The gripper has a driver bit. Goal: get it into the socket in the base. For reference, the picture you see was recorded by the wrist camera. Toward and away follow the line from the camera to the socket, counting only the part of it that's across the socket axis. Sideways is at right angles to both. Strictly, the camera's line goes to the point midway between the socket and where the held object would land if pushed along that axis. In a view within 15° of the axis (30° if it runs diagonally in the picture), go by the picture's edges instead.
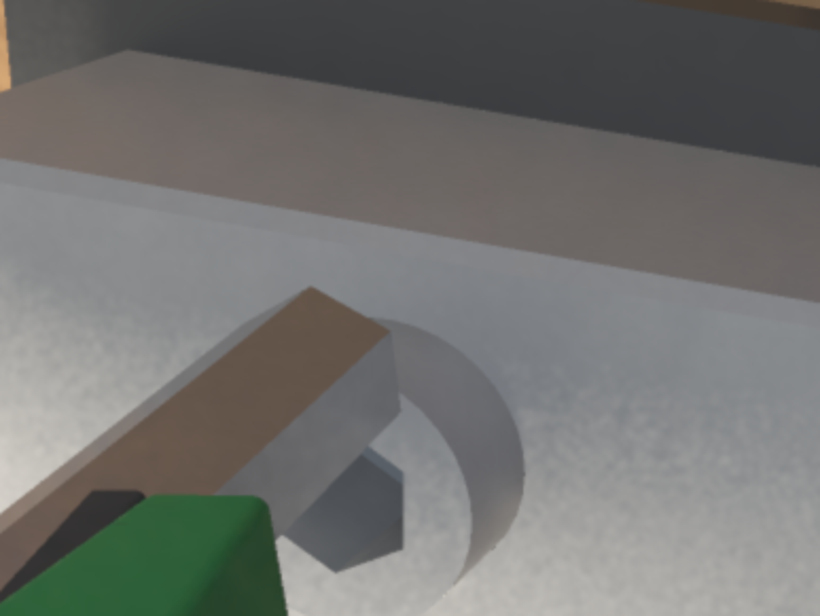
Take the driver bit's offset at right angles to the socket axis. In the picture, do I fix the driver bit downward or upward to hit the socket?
Fix it downward in the picture.
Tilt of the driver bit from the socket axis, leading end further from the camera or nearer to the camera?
Further
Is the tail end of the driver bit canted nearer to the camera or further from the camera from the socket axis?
Nearer
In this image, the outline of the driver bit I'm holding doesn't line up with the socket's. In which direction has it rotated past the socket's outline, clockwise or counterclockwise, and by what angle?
Counterclockwise, 6°.
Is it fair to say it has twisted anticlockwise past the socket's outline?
Yes
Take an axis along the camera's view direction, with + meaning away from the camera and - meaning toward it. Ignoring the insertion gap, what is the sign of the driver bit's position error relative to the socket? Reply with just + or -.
-
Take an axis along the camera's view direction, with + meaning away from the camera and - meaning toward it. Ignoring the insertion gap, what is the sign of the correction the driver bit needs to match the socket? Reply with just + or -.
+
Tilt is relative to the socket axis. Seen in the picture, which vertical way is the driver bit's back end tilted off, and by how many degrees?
Down, 4°
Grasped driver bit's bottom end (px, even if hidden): (327, 364)
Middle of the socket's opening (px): (333, 497)
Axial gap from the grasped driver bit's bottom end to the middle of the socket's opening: 2.9 mm
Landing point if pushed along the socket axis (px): (351, 347)
